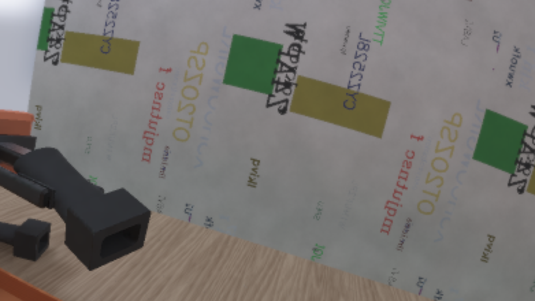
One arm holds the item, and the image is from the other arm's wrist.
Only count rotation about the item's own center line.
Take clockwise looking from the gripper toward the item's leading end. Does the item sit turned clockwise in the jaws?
Yes

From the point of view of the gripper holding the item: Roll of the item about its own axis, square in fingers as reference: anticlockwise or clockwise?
Clockwise
